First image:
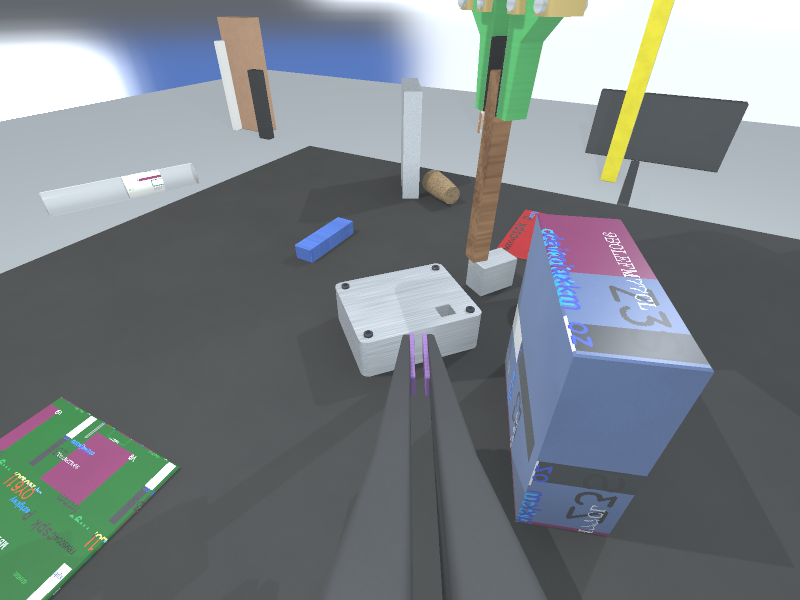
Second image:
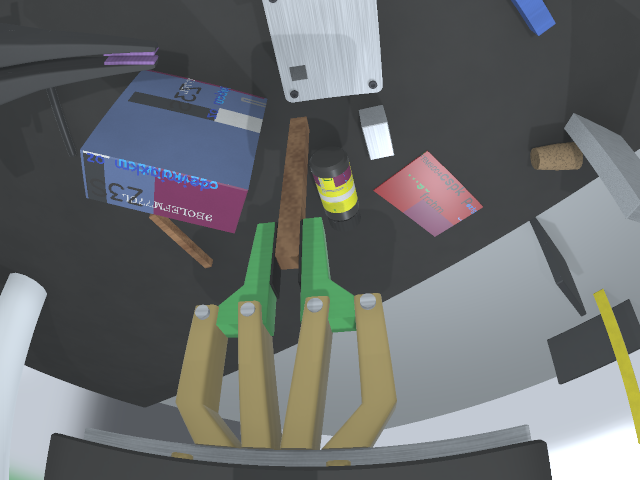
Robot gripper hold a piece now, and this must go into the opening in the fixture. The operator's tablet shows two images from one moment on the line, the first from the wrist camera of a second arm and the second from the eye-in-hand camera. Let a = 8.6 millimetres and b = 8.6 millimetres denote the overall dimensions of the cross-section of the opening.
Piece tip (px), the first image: [476, 258]
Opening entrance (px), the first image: [445, 310]
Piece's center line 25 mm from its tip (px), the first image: [483, 212]
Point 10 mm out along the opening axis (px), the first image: [446, 295]
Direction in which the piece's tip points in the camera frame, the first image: [-0.02, 0.80, 0.60]
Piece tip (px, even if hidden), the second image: [300, 123]
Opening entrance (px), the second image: [298, 73]
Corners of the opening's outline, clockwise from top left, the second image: [289, 67], [304, 65], [307, 78], [292, 81]
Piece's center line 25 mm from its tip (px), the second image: [297, 154]
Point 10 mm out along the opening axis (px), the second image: [297, 81]
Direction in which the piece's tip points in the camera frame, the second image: [0.01, -0.78, 0.62]
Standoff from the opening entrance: 29.7 mm
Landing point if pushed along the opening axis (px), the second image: [302, 95]
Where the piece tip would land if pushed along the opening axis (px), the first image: [469, 305]
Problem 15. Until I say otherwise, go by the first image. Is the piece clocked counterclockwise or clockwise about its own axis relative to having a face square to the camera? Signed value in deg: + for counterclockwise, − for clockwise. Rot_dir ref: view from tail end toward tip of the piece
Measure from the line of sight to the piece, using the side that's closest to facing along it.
34
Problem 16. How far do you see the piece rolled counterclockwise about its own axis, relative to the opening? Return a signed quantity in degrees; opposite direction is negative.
0
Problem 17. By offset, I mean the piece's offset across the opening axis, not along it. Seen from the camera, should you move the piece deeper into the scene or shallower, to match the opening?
Shallower
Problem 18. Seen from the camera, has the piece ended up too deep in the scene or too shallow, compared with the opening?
Too deep
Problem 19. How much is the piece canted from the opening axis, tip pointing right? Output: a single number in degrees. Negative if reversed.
-1
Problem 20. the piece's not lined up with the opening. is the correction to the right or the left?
to the left
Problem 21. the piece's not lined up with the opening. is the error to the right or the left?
to the right
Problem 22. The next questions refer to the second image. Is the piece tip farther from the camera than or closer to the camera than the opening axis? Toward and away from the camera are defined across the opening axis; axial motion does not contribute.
Farther
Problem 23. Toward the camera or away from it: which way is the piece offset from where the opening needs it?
Away
